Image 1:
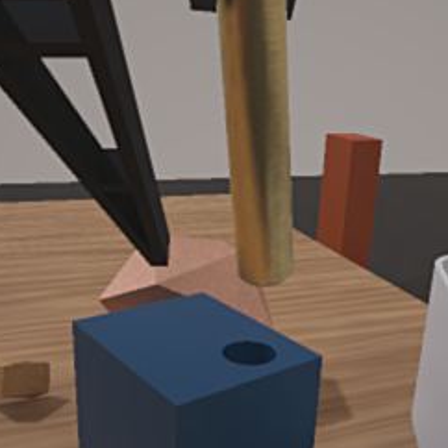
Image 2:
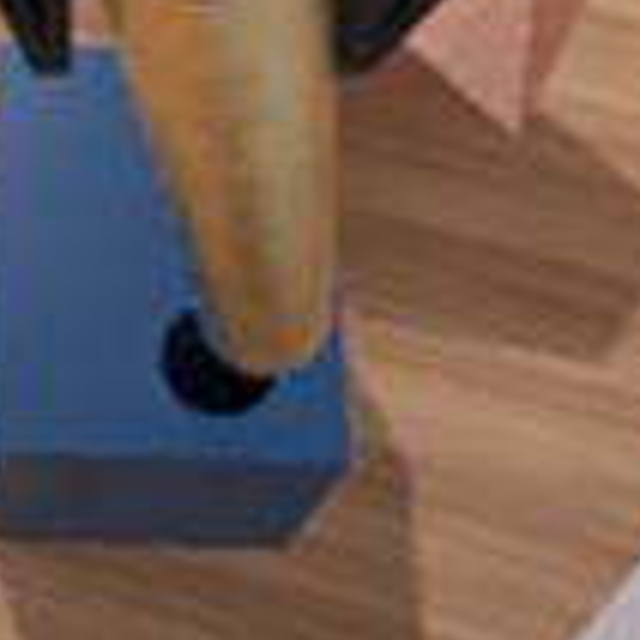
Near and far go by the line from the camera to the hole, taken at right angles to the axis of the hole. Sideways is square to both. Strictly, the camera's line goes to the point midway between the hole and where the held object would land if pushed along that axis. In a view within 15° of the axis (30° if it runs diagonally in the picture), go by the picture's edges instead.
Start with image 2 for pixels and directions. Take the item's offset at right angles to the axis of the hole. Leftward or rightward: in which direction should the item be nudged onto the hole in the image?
Leftward
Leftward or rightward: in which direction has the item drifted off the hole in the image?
Rightward
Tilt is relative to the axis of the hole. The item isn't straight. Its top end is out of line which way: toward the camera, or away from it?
toward
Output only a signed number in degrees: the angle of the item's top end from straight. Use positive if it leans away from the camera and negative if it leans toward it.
-7
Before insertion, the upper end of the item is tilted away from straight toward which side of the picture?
Left
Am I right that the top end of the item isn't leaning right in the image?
Yes
